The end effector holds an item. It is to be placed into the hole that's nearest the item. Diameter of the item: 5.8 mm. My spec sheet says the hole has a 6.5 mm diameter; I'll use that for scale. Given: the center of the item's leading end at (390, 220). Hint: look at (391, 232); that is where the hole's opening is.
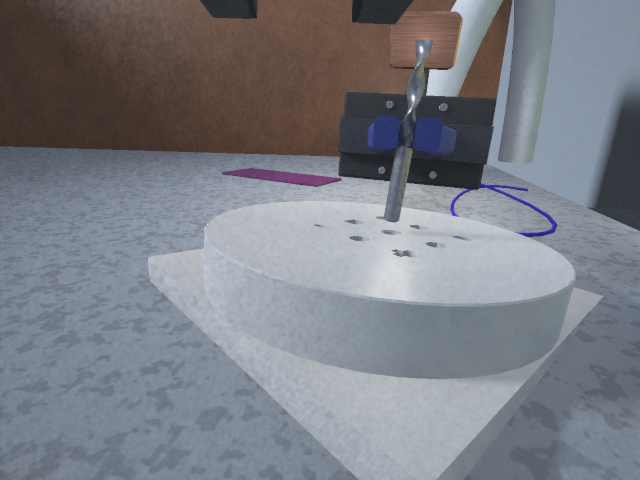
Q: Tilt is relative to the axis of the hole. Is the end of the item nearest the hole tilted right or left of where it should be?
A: left
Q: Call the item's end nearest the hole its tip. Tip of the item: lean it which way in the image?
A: Right
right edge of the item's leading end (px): (397, 221)
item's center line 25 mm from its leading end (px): (403, 152)
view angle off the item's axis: 79 deg
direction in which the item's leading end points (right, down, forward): [-0.13, 0.95, 0.27]
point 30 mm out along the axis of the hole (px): (402, 149)
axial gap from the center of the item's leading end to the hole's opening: 4.1 mm
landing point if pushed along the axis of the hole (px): (389, 231)
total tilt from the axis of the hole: 3 deg
